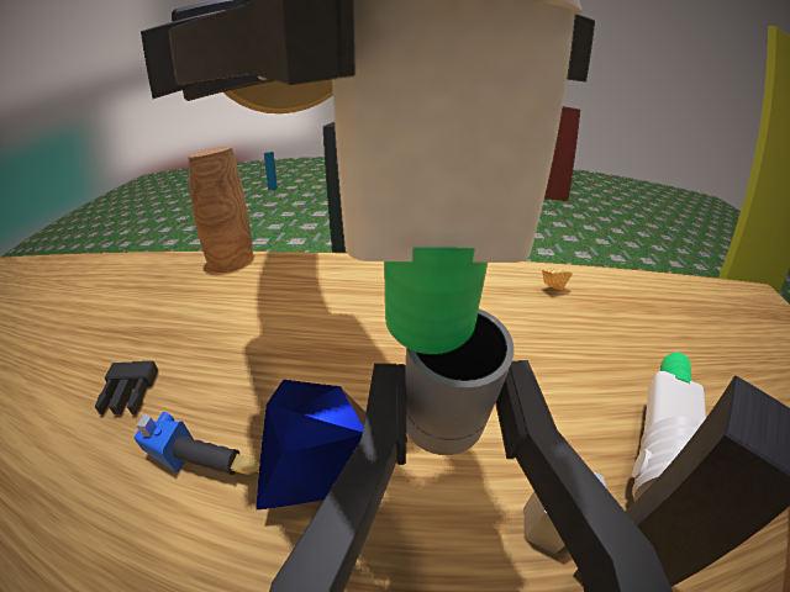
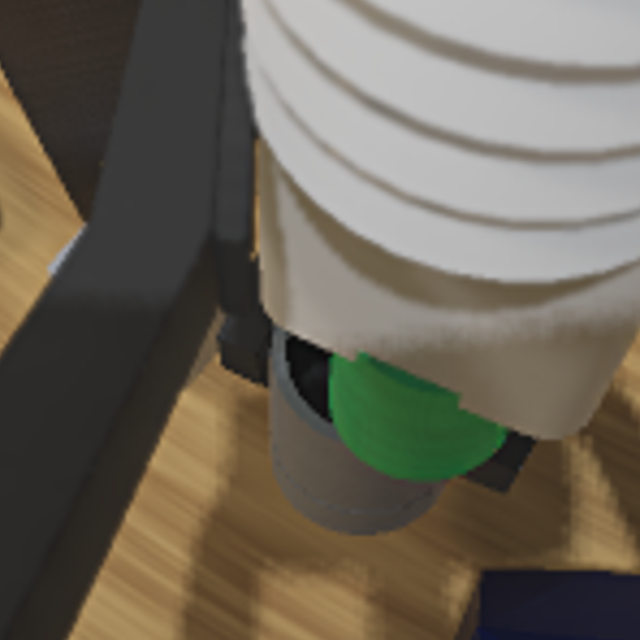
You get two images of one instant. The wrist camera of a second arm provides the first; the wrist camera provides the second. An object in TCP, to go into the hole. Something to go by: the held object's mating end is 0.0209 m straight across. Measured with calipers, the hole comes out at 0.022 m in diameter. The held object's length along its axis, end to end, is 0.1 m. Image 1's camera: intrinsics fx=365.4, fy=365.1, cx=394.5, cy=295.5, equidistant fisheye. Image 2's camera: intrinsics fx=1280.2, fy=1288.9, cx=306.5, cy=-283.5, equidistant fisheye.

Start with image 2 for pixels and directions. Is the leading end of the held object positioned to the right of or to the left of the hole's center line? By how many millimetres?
right, 6 mm

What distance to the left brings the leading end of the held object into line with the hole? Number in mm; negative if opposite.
6

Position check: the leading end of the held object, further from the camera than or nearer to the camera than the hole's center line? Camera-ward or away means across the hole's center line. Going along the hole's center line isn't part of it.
nearer

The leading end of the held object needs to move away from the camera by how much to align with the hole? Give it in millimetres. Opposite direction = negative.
6
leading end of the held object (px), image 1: (430, 320)
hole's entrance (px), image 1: (460, 341)
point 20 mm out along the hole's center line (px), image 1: (473, 274)
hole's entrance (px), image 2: (380, 350)
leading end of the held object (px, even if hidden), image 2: (421, 398)
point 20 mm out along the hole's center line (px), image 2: (394, 273)
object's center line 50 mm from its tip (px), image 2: (480, 167)
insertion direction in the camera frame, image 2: [-0.02, 0.79, 0.61]
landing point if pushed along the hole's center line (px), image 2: (419, 406)
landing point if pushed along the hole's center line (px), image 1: (429, 327)
